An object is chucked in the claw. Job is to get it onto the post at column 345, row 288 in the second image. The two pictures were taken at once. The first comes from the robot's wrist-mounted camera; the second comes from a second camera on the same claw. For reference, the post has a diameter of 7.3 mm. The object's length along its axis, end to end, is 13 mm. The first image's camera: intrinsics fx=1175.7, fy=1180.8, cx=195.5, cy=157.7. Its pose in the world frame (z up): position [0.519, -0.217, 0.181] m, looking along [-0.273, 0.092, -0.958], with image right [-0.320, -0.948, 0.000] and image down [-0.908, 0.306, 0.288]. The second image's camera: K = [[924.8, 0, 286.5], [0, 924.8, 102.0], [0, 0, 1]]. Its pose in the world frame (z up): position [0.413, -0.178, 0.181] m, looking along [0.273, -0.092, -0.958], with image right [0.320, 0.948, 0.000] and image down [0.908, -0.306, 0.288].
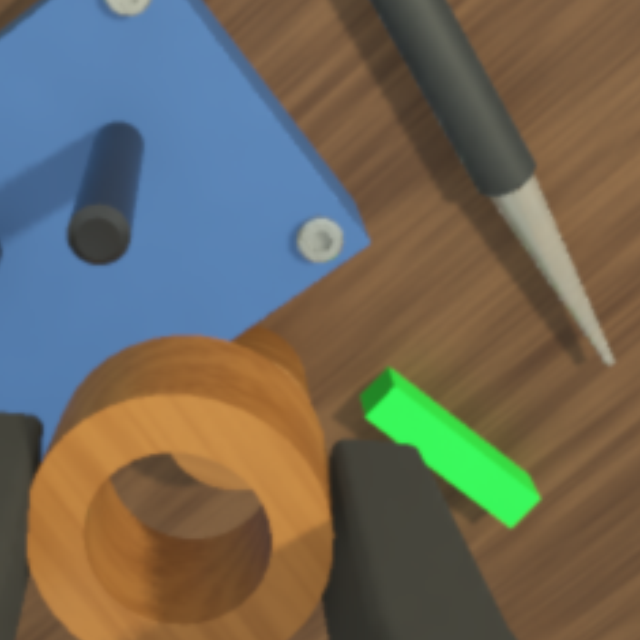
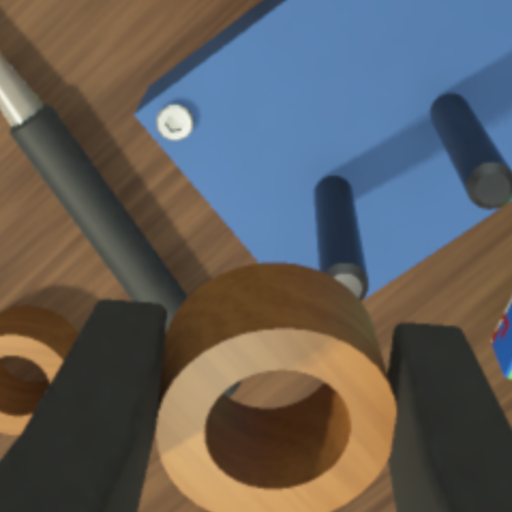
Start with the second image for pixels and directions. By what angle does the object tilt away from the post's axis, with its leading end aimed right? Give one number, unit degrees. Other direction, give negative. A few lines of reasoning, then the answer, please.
Leading end at (270, 354)
10 mm back along its center line: (276, 413)
If it were straight, that would be at (268, 408)
The difference has a component of 7.0 px right
At about 9.76 px/mm, that's 7.0 / 9.76 = 0.7 mm
Its rear end leans asin(0.7 / 10) = 4° that way, so its leading end points left
=> -4

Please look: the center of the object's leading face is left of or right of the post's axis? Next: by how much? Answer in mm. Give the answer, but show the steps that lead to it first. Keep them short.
Leading end at (270, 354), post at (345, 288)
Gap along the axis ≈ 32.0 mm
Pushed straight on, it lands at (274, 233)
Its miss has a component of 67.7 px left
Scale that way ≈ 6.8 px/mm
Offset = 67.7 / 6.8 = 10.0 mm
=> Left, 10.0 mm

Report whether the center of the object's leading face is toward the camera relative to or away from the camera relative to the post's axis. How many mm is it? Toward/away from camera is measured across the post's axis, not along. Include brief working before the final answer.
The second image: leading end at (270, 354), post at (345, 288)
The first image: leading end at (190, 462), post at (98, 238)
Let g be the gap along the axis, d the offset away from the second image's camera, and s the offset to the right in the second image
s ≈ -10.0 mm
In the second image it looks 6.2 mm out along the axis: 0.47 g + 0.88 d + 0.07 s = 6.2
In the first image it looks 17.4 mm out along the axis: 0.36 g - 0.89 d + 0.26 s = 17.4
Solving: g = 32.3 mm, d = -9.4 mm
=> Toward, 9.4 mm
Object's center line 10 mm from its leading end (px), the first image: (180, 522)
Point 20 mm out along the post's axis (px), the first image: (81, 312)
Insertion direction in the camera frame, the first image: [0.00, -0.29, 0.96]
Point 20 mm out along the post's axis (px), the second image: (354, 364)
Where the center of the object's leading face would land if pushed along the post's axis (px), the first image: (191, 312)
